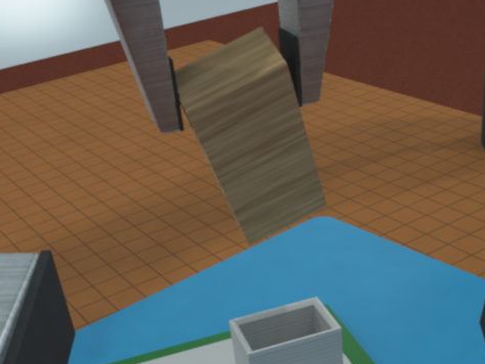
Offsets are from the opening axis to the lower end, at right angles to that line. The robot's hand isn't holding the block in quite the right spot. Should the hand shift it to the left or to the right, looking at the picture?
It should shift it to the left.
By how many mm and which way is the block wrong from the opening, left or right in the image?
3 mm right
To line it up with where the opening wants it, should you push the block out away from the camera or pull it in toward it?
Pull in
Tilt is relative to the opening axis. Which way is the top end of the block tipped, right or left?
It's tipped left.
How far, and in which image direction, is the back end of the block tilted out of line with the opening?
10° to the left
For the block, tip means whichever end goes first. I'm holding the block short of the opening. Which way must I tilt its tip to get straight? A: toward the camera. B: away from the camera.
A
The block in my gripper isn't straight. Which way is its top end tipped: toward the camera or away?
Toward the camera.
